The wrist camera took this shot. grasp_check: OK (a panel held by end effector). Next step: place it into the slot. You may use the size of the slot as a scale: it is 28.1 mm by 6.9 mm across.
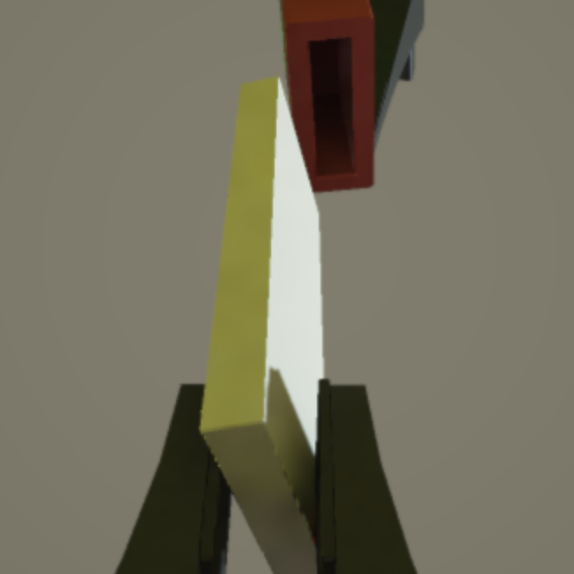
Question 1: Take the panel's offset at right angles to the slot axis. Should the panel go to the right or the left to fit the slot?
It should go to the right.

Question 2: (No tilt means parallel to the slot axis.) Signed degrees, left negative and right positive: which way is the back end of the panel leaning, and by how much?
-4°

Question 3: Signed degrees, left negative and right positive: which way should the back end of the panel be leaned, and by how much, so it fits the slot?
+4°

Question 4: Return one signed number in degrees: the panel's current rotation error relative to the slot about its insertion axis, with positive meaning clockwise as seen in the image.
-10

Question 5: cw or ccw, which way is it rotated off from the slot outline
ccw

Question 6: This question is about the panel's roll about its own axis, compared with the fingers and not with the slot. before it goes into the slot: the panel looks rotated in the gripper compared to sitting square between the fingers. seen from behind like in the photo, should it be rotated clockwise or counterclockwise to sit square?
clockwise

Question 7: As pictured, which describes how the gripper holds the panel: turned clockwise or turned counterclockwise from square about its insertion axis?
It's held turned counterclockwise from square.

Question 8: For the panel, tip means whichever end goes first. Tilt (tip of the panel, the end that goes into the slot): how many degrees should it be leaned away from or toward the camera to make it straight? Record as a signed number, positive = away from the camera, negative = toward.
-5°

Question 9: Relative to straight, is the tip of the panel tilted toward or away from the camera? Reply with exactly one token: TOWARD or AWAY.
AWAY

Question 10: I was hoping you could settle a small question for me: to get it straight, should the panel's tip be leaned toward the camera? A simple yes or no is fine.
Yes
